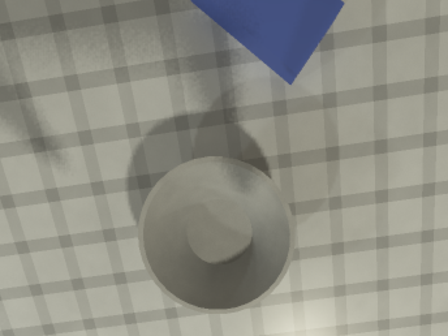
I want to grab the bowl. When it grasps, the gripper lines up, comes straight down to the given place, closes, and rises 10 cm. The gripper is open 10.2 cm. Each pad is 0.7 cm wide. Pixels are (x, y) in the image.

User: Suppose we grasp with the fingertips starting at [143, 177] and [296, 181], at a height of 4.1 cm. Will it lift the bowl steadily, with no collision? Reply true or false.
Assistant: false
